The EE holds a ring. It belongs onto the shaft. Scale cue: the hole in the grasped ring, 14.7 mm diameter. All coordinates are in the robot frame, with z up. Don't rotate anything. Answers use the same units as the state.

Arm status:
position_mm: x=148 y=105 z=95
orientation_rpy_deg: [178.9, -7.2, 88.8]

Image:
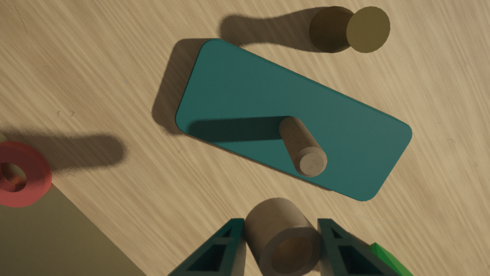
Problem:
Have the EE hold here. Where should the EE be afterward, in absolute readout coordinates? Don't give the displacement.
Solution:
x=148 y=105 z=95
